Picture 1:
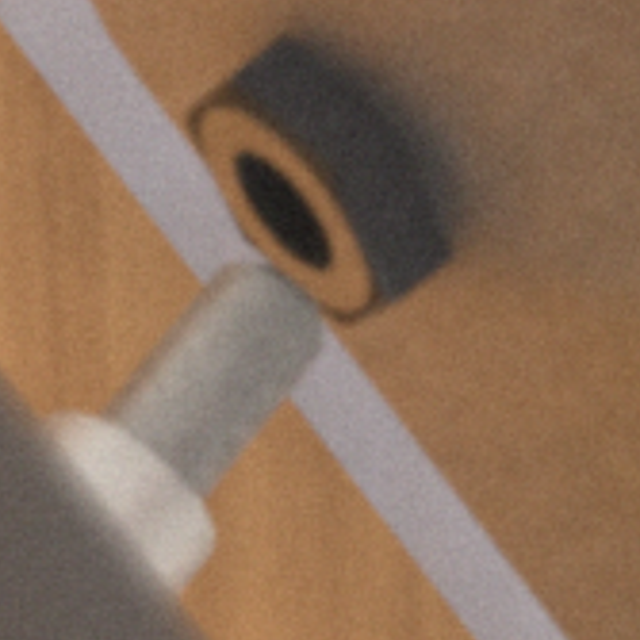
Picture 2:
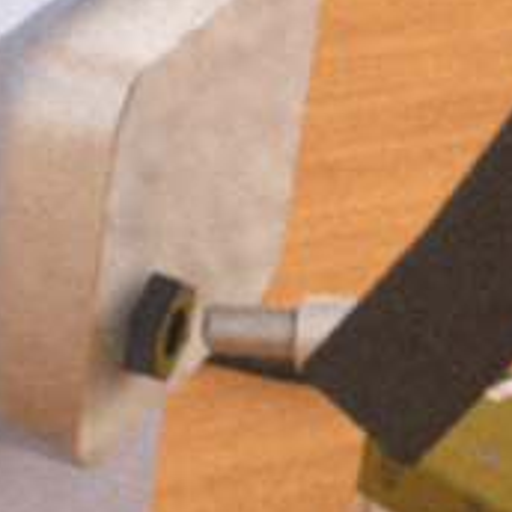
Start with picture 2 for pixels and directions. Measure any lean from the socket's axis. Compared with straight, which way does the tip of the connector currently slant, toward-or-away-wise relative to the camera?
Toward the camera
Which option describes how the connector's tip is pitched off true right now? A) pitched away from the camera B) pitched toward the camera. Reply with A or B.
B
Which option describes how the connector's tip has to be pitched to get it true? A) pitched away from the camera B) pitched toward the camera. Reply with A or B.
A
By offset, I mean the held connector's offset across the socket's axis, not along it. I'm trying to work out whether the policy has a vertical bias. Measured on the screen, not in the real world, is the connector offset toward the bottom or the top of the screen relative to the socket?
Top
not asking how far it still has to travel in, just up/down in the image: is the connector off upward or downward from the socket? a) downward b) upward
b
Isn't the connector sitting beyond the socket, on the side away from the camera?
Yes
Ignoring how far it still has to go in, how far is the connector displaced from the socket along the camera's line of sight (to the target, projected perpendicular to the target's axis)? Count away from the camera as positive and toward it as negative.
+2 mm
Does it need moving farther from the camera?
No.
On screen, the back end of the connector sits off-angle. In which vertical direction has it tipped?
Up
